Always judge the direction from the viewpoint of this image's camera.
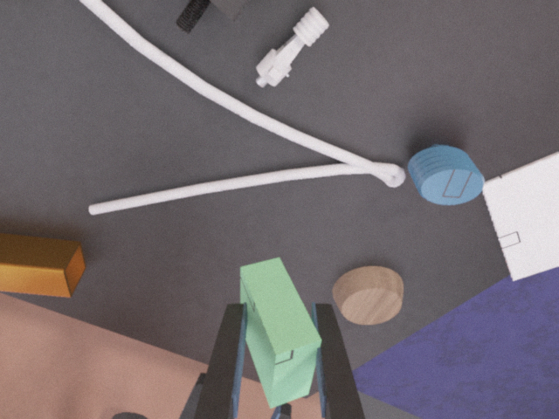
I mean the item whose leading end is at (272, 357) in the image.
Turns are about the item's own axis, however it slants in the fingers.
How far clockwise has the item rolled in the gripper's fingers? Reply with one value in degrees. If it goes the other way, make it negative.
-21
